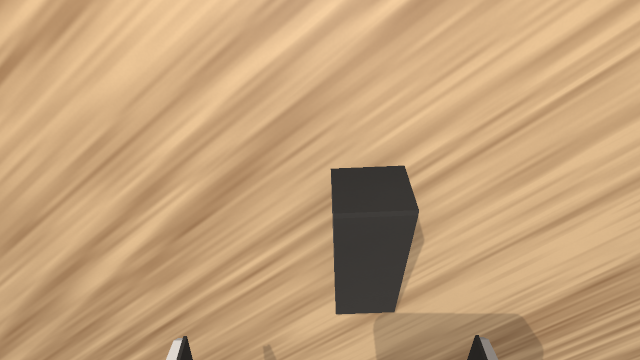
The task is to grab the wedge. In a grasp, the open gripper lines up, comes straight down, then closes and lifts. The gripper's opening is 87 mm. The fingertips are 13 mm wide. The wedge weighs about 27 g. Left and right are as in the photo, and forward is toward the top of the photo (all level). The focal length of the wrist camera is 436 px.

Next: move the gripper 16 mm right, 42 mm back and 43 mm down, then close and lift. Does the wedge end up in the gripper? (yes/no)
no

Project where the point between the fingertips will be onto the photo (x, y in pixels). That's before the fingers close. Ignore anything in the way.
[363, 322]

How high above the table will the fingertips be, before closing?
7 mm
